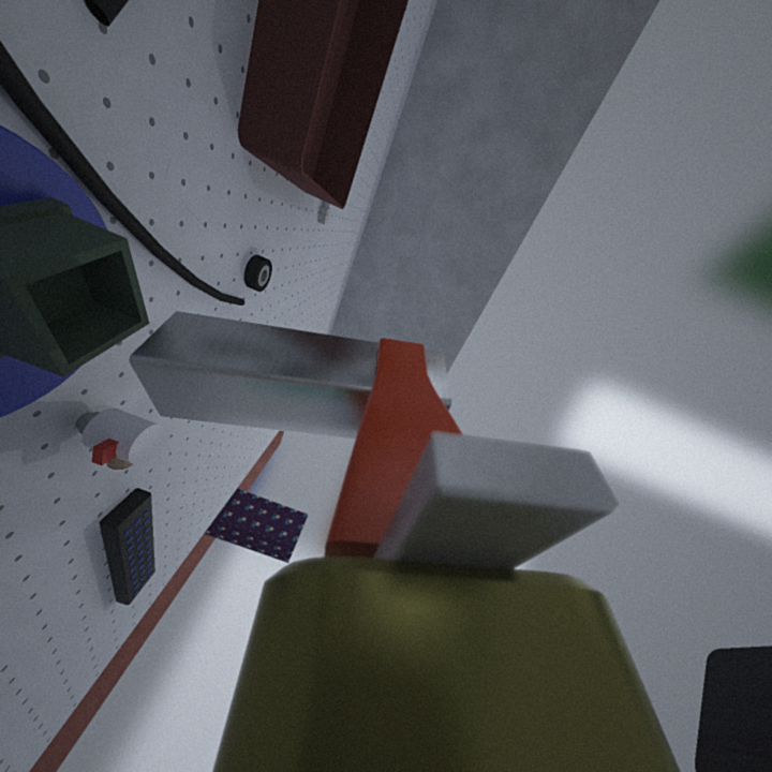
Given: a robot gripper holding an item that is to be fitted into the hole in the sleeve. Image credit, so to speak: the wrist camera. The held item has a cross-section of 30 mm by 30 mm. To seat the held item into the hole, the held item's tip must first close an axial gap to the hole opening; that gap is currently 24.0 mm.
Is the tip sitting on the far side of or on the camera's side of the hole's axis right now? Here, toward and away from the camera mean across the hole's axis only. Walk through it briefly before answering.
Tip at (170, 363), hole at (95, 306)
Gap along the axis ≈ 24.0 mm
Pushed straight in, it lands at (107, 338)
Its miss has a component of 26.4 px away from the camera
Scale that way ≈ 2.46 px/mm
Offset = 26.4 / 2.46 = 10.7 mm
Final answer: Far side

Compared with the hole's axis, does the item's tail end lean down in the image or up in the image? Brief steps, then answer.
Tip at (170, 363)
50 mm back along its center line: (303, 381)
If it were straight, that would be at (294, 412)
The difference has a component of 31.8 px up in the image
At about 2.55 px/mm, that's 31.8 / 2.55 = 12.5 mm
Its tail end leans asin(12.5 / 50) = 14° that way, so its tip points down in the image
Final answer: Up

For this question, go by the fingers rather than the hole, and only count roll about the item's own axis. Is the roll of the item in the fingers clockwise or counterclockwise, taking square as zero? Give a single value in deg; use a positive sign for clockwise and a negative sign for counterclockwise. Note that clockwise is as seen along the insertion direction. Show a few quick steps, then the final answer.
Across its tip, its midline runs from (146, 391) to (189, 340)
Square in the fingers, that would run from (146, 391) to (189, 340)
So it's rolled about 0°
Final answer: 0
